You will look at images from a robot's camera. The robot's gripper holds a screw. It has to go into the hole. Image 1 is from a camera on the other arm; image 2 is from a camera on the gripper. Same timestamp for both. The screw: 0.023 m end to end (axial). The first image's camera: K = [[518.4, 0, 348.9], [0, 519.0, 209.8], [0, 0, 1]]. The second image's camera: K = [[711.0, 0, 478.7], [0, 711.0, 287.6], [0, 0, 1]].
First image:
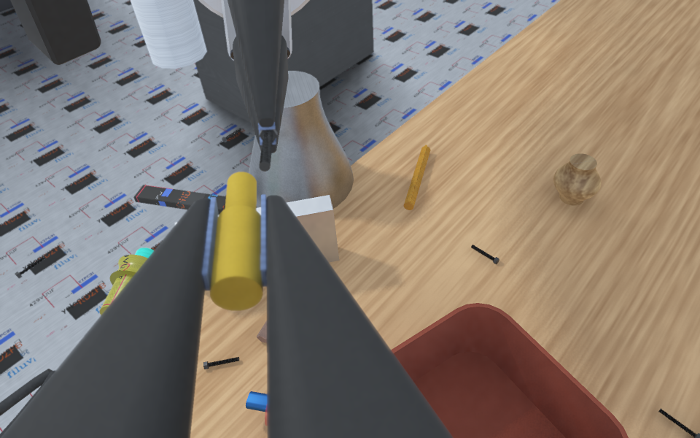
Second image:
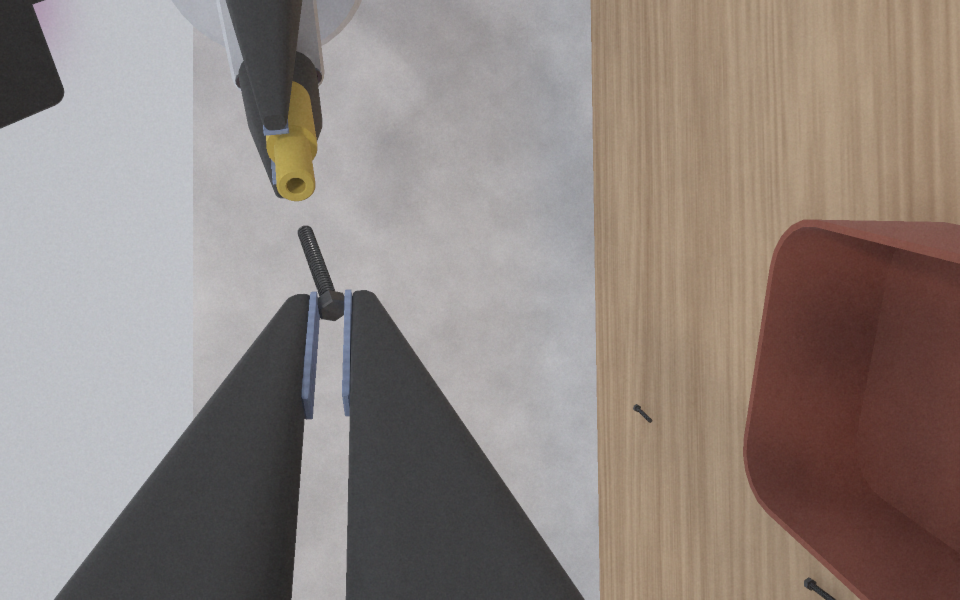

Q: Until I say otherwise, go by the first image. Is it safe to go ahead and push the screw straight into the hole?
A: Not yet. Tilt the screw's rear end 3° left and 8° towards the camera, pivoting on its tip. Shift the screw 5.7 mm left. Then push it straight in.
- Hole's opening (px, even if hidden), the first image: (242, 182)
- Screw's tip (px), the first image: (264, 166)
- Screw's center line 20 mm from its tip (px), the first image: (268, 136)
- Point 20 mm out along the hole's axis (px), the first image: (244, 140)
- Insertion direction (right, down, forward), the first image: [0.13, 0.64, -0.76]
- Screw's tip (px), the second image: (304, 231)
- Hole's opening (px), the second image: (296, 186)
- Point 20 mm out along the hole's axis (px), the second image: (302, 247)
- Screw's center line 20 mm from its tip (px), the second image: (329, 299)
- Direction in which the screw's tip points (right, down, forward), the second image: [-0.38, -0.64, 0.67]
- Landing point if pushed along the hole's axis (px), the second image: (302, 210)
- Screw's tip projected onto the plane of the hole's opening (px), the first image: (264, 182)
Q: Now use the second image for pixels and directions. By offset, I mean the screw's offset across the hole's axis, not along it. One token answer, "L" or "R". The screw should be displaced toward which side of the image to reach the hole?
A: L
